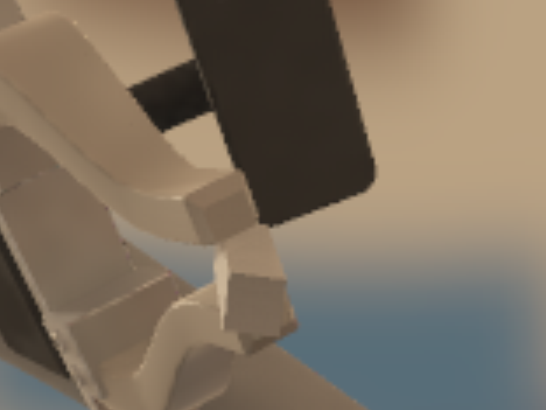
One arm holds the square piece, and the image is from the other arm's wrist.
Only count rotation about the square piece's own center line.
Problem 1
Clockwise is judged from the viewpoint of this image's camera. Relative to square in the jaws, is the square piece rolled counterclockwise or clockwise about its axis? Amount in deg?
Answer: 28 degrees clockwise
